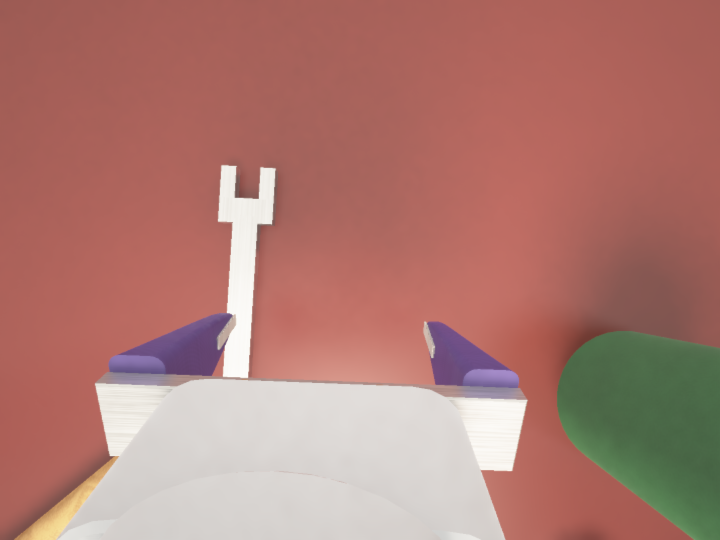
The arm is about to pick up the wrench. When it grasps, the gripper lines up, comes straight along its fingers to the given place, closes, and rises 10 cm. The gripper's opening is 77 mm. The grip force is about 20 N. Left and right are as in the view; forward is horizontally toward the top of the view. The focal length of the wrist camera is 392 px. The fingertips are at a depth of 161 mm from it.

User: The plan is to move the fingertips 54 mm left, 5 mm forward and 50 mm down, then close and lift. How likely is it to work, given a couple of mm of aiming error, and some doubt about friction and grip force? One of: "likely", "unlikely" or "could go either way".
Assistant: likely

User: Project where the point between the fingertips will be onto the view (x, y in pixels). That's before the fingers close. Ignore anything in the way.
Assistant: [236, 303]
